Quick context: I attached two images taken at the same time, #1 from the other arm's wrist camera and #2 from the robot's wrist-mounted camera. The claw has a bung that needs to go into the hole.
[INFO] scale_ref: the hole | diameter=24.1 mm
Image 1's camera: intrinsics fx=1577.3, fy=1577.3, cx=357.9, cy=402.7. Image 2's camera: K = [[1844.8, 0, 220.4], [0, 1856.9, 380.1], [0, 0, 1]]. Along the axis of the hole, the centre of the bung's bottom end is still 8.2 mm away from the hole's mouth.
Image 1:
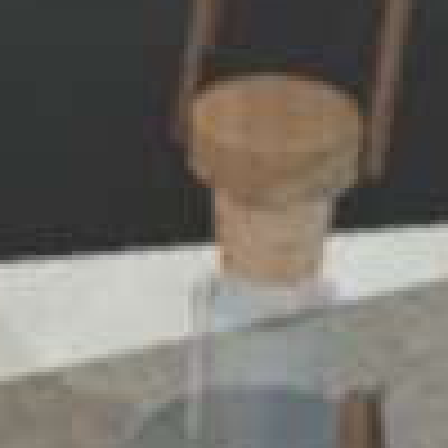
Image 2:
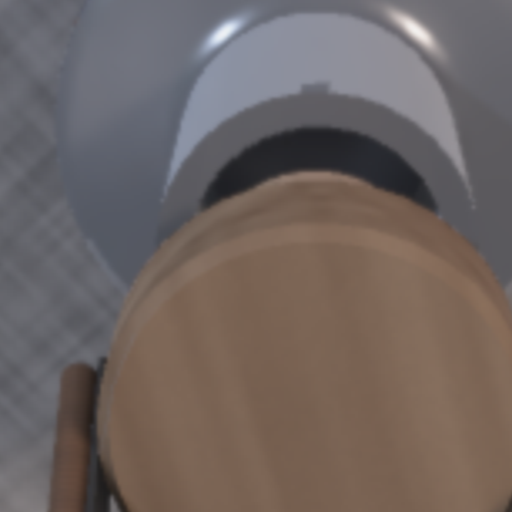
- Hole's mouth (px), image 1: (267,296)
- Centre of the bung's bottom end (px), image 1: (270,261)
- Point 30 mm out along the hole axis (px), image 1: (274,162)
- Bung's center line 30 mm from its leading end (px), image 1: (277,123)
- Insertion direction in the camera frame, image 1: [-0.08, 0.82, 0.56]
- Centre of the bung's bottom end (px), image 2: (314,281)
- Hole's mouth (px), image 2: (317,250)
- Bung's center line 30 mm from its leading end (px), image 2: (315,422)
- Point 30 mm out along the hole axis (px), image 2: (317,378)
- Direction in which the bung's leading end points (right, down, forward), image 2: [0.04, -0.40, 0.92]
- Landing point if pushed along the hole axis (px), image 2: (314,250)
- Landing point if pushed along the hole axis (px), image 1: (268,296)
